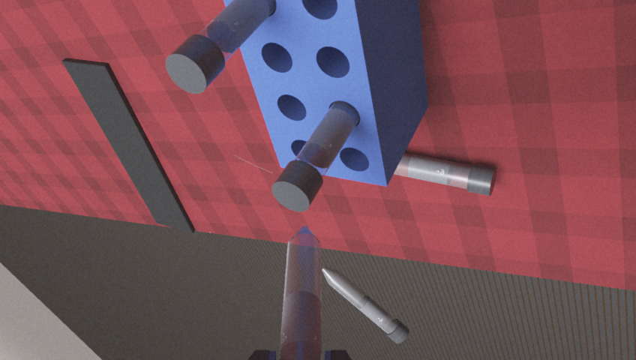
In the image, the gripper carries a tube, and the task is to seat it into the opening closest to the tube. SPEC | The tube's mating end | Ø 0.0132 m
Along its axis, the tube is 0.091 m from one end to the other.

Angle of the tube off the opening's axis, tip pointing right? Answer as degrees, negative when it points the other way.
-16.9
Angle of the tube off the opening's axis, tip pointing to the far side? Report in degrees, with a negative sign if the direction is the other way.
+26.0
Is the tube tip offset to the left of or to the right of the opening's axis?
Left
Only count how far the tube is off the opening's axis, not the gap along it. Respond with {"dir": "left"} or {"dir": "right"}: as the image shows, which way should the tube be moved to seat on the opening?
{"dir": "right"}
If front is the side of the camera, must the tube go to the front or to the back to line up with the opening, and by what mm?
To the front, 1.7 mm.
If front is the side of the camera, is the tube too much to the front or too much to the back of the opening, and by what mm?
Too much to the back, 1.7 mm.
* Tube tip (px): (304, 229)
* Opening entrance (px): (354, 159)
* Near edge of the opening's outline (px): (359, 150)
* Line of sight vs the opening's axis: 50.0°
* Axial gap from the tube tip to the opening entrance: 44.5 mm
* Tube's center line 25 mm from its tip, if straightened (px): (276, 276)
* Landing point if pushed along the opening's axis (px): (347, 158)
